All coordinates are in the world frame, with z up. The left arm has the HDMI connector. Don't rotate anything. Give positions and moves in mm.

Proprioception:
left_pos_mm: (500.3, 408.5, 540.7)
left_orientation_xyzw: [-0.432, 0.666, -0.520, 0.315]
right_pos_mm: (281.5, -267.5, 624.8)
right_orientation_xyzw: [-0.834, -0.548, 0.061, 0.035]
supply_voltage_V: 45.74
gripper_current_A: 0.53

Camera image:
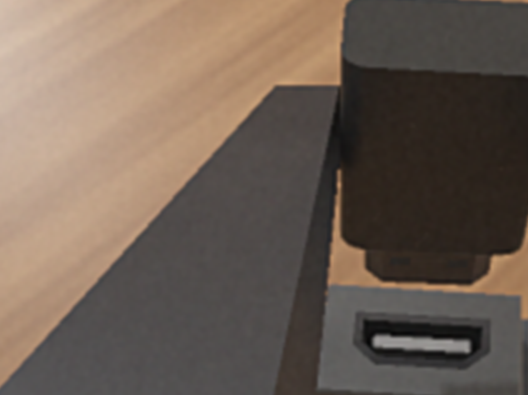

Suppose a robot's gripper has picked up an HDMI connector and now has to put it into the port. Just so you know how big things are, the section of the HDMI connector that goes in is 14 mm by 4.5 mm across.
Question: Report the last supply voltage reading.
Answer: 45.74 V
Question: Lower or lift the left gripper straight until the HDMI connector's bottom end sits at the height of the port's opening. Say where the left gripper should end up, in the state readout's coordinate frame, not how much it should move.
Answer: (500.3, 408.5, 530.7)
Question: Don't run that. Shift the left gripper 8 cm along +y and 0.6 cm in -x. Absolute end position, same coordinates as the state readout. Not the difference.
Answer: (494.3, 488.5, 540.7)
